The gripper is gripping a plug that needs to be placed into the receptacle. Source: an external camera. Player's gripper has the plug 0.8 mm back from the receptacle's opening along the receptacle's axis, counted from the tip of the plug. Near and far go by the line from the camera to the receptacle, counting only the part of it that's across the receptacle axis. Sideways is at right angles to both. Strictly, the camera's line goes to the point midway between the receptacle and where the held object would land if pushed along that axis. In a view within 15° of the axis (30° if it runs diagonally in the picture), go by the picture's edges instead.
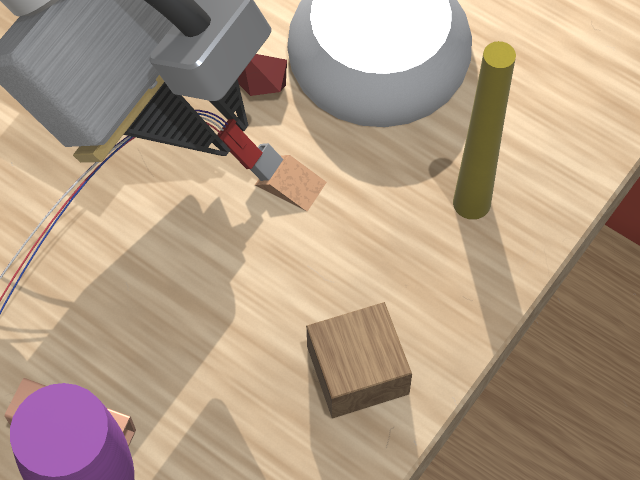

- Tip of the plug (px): (254, 161)
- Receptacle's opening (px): (257, 154)
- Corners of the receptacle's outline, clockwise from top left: (260, 145), (266, 145), (254, 162), (248, 163)
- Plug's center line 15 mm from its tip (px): (235, 141)
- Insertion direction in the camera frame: [0.61, 0.64, 0.48]
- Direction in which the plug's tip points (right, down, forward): [0.61, 0.64, 0.48]
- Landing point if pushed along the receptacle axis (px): (255, 162)

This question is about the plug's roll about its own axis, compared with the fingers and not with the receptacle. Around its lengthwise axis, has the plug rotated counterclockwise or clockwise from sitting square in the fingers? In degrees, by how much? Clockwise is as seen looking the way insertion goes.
0.0°

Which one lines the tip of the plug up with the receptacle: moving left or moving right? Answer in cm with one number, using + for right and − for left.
0.33

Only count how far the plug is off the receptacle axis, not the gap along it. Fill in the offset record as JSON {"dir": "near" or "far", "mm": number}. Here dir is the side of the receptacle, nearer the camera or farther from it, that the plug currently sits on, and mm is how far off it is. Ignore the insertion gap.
{"dir": "near", "mm": 6.2}

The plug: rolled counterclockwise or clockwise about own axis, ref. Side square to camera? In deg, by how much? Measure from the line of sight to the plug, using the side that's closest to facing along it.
24.6° counterclockwise
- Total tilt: 0.0°
